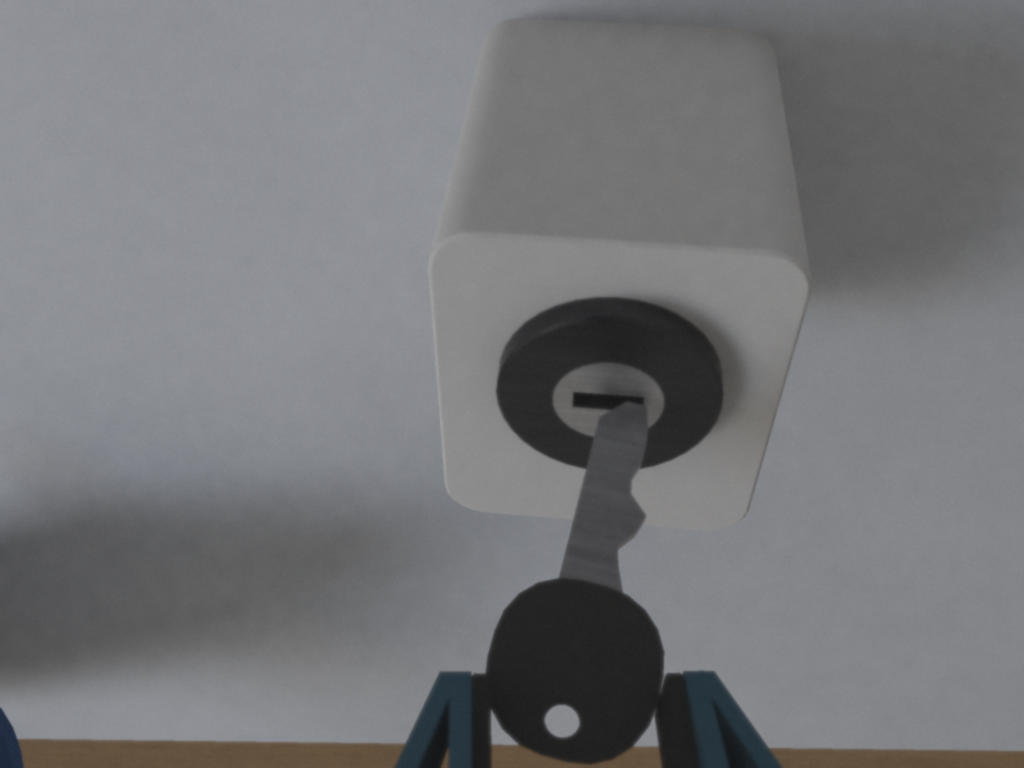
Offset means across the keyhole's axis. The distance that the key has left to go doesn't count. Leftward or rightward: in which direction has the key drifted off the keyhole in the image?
Rightward
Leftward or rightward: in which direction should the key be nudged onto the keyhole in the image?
Leftward
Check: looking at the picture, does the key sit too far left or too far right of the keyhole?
Too far right
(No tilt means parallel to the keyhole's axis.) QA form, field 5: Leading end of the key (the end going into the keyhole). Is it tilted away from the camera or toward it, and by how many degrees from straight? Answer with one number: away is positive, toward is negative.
-16.4°
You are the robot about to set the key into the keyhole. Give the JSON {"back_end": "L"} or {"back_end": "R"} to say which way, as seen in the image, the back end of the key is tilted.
{"back_end": "L"}
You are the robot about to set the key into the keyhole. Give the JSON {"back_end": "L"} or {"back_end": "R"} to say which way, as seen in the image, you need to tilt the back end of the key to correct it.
{"back_end": "R"}
